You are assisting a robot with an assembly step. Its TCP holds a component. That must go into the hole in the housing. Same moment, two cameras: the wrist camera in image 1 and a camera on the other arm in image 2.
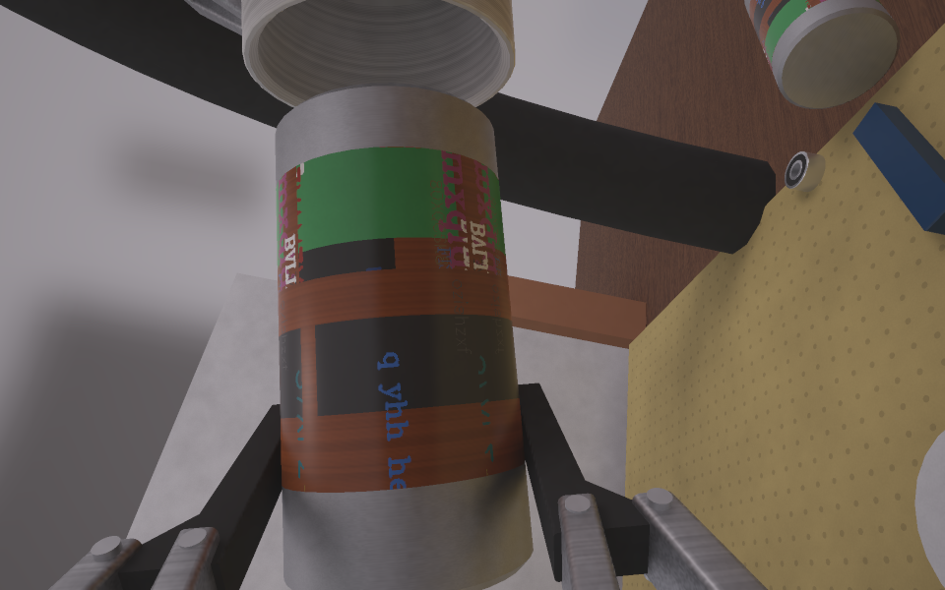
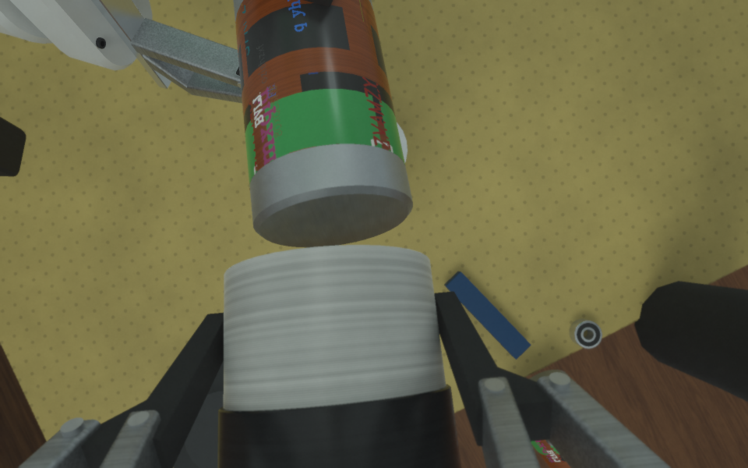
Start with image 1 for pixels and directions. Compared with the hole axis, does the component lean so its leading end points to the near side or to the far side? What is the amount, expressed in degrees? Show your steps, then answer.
If it were straight, the component would be seen about 68° from end-on
It's seen about 64° from end-on
Its back end leans 68 - 64 = 4° to the near side, so its leading end points to the far side
Answer: 4° to the far side
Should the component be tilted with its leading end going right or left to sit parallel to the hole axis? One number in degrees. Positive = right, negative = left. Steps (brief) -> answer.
Leading end at [387, 137]
50 mm back along its center line: [398, 317]
If it were straight, that would be at [396, 318]
The difference has a component of 2.2 px right
At about 3.84 px/mm, that's 2.2 / 3.84 = 0.6 mm
Its back end leans asin(0.6 / 50) = 1° that way, so its leading end points left
Answer: +1
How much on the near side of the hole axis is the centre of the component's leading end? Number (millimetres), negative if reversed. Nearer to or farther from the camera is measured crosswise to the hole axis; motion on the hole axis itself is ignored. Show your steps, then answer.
Image 1: leading end at [387, 137], hole at [384, 72]
Image 2: leading end at [335, 224], hole at [329, 271]
Let g be the gap along the axis, d the offset away from image 1's camera, and s the offset to the right in image 1
s ≈ 0.1 mm
In image 1 it looks 16.7 mm out along the axis: 0.88 g + 0.47 d = 16.7
In image 2 it looks 3.3 mm across the axis (right is positive): 0.98 d + 0.21 s = 3.3
Solving: g = 17.2 mm, d = 3.3 mm
Answer: -3.3
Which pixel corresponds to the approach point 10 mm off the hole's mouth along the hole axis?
[386, 107]
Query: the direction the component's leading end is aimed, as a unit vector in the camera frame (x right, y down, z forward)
[-0.08, -0.98, 0.17]
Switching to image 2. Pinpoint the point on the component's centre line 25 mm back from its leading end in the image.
[326, 163]
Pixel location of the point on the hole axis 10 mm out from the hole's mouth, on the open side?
[328, 244]
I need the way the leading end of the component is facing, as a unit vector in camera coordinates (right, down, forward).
[0.16, 0.94, -0.29]
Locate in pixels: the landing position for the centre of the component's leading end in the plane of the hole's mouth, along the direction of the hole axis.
[338, 270]
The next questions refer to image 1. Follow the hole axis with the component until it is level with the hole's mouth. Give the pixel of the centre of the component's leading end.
[385, 78]
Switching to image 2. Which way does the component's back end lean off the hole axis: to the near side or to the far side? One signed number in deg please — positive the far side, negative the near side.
+1
